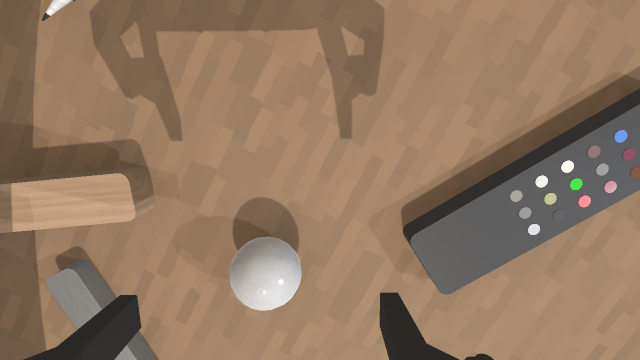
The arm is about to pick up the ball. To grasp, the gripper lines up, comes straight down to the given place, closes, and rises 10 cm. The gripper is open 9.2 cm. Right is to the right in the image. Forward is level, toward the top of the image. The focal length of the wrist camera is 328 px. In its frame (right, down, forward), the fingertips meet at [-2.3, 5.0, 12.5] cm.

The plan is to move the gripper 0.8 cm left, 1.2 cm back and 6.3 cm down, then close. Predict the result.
It's held firmly, and lifts cleanly.

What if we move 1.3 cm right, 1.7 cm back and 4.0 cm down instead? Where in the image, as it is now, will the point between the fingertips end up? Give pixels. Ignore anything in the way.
[299, 293]
